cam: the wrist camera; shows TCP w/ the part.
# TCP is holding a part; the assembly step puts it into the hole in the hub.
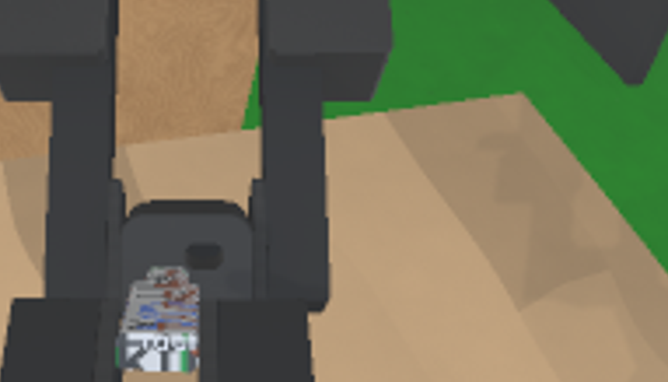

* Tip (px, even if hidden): (168, 276)
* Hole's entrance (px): (203, 256)
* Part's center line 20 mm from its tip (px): (162, 317)
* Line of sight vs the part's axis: 14°
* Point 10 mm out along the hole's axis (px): (204, 268)
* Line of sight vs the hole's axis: 10°
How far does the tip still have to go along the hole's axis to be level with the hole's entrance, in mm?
Can't tell exactly from nearly end-on: about 7 to 25 mm. A look from the side would help.
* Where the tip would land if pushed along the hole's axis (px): (171, 256)
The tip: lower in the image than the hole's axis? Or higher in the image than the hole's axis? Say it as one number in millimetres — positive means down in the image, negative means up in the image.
0
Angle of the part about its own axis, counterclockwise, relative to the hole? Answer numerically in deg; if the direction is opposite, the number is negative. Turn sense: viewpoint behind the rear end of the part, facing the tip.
-2
